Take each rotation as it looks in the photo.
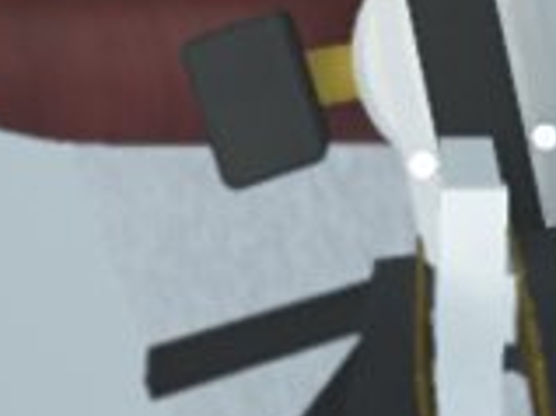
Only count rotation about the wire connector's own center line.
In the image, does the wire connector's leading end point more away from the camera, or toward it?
Away
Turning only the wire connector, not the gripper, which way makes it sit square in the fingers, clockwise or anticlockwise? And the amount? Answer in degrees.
7° anticlockwise
